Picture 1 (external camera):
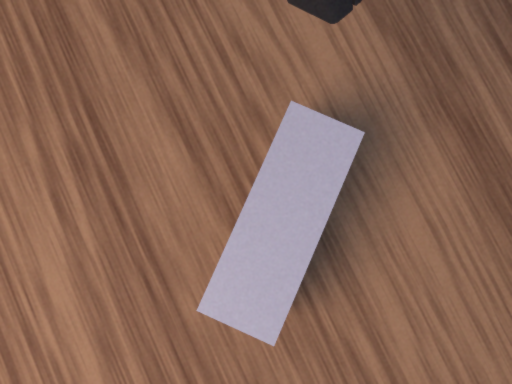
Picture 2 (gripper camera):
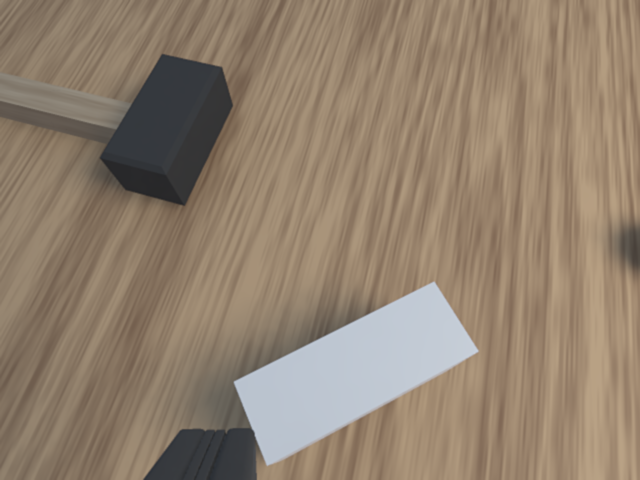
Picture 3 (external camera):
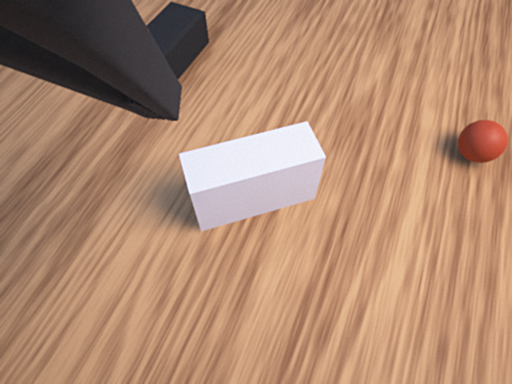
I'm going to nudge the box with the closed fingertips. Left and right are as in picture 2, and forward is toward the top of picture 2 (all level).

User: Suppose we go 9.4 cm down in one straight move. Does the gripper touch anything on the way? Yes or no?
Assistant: Yes
